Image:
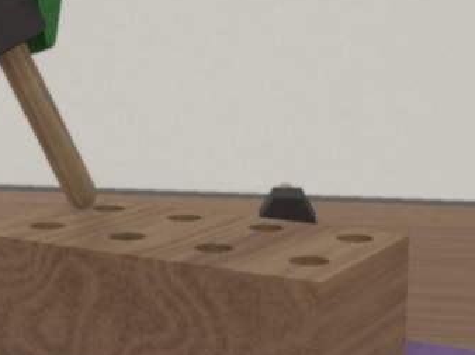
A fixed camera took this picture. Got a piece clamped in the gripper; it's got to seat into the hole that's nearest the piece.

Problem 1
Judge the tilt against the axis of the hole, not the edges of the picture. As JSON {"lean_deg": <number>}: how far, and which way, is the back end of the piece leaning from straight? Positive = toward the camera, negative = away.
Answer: {"lean_deg": 7}
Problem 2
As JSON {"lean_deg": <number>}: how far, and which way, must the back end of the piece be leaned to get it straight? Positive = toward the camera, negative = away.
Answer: {"lean_deg": -7}
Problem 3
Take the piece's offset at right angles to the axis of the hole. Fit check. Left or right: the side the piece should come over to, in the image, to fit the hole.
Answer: Right
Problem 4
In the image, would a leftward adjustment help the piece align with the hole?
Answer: No
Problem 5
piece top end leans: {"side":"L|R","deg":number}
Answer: {"side":"L","deg":25}
